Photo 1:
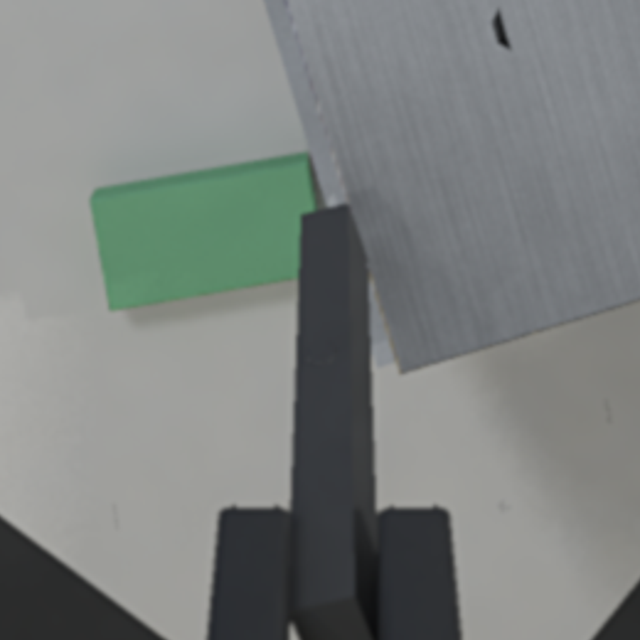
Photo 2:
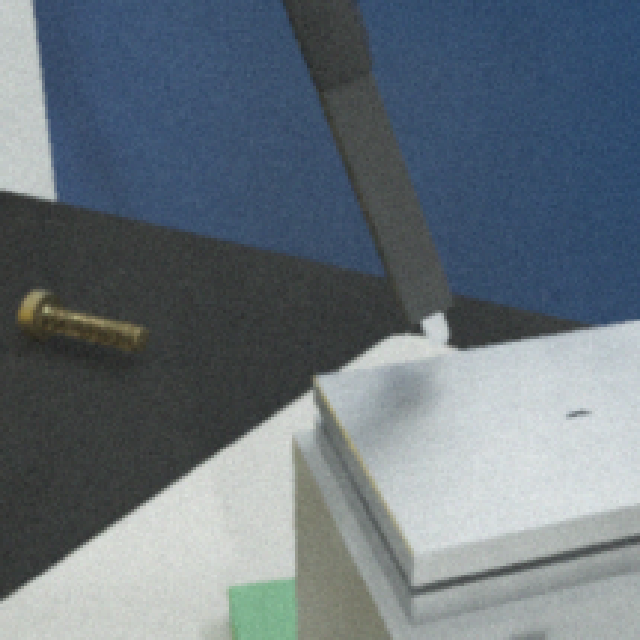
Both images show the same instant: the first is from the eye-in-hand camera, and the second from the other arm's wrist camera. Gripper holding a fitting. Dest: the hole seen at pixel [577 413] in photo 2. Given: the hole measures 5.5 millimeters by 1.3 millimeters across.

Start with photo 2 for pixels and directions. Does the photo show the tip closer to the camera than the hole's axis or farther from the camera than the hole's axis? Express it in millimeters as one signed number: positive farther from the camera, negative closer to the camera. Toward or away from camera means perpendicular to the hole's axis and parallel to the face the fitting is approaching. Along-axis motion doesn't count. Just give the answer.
18.4
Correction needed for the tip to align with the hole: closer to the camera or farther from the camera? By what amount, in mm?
Closer, 18.4 mm
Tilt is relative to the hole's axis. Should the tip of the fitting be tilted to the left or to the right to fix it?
The tip should be tilted to the left.
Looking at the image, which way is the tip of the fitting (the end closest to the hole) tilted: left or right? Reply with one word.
right
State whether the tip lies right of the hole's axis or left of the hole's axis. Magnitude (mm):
Left, 26.8 mm
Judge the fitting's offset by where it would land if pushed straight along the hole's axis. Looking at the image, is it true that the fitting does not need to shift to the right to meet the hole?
No
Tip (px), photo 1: (334, 200)
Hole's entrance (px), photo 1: (499, 31)
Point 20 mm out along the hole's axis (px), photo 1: (523, 54)
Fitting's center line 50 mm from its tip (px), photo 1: (334, 476)
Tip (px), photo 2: (440, 344)
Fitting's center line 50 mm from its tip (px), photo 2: (356, 116)
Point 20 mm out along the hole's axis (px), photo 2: (588, 317)
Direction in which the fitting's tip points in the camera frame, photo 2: [0.32, 0.85, 0.41]
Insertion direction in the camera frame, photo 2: [-0.02, 0.89, 0.45]
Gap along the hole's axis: 1.4 mm
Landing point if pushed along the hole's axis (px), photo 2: (440, 350)
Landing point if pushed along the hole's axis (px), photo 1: (334, 197)
